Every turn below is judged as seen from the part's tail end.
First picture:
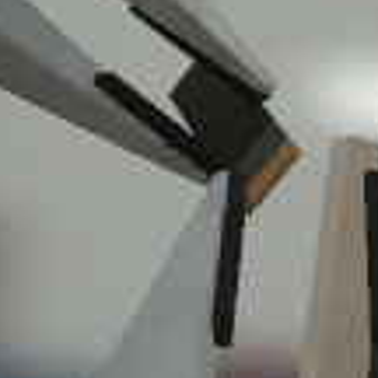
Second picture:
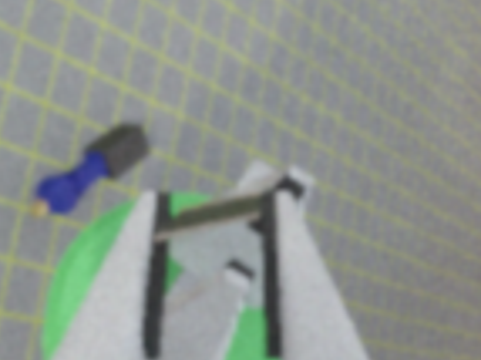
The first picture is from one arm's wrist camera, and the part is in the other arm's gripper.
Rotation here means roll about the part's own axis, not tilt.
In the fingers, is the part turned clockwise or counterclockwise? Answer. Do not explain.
Counterclockwise
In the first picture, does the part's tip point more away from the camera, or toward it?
Toward
